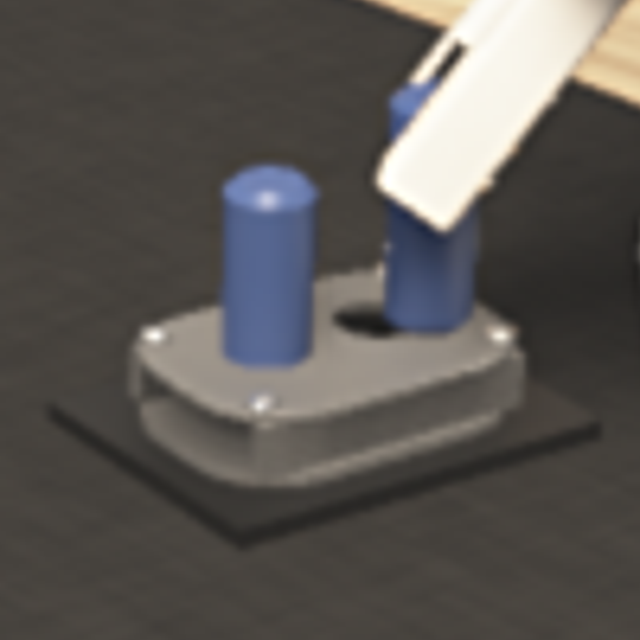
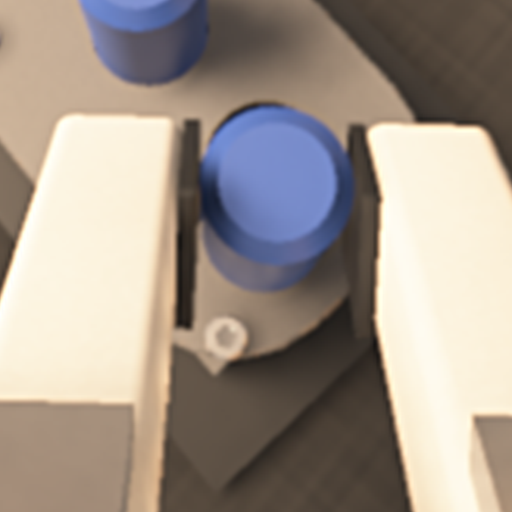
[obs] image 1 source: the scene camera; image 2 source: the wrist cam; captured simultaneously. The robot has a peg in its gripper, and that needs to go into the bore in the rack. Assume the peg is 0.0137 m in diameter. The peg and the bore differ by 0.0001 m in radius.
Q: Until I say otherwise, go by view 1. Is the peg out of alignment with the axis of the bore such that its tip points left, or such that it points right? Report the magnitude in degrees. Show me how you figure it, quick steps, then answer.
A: Tip at (427, 323)
10 mm back along its center line: (429, 262)
If it were straight, that would be at (429, 262)
The difference has a component of 0.0 px left
At about 6.6 px/mm, that's 0.0 / 6.6 = 0.0 mm
Its tail end leans asin(0.0 / 10) = 0° that way
Answer: 0 degrees
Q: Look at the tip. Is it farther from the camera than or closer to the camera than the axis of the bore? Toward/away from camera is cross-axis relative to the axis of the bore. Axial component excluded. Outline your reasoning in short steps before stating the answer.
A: Tip at (427, 323), bore at (377, 319)
Gap along the axis ≈ 0.2 mm
Pushed straight in, it lands at (427, 324)
Its miss has a component of 2.6 px closer to the camera
Scale that way ≈ 2.7 px/mm
Offset = 2.6 / 2.7 = 1.0 mm
Answer: closer
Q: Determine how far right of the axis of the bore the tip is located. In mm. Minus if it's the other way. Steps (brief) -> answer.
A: Tip at (427, 323), bore at (377, 319)
Gap along the axis ≈ 0.2 mm
Pushed straight in, it lands at (427, 324)
Its miss has a component of 49.8 px right
Scale that way ≈ 6.55 px/mm
Offset = 49.8 / 6.55 = 7.6 mm
Answer: 7.6
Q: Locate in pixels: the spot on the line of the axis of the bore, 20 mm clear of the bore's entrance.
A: (382, 198)
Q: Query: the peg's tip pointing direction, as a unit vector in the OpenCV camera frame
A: [-0.06, 0.92, 0.39]
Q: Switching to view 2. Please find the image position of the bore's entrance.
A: (266, 161)
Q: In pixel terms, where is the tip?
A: (262, 230)
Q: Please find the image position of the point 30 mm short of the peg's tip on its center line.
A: (273, 193)
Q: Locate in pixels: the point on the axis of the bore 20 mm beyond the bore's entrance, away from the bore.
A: (273, 130)
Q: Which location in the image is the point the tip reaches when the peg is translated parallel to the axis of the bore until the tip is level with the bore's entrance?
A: (262, 230)
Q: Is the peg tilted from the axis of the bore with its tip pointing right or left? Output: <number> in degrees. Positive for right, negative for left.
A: 0
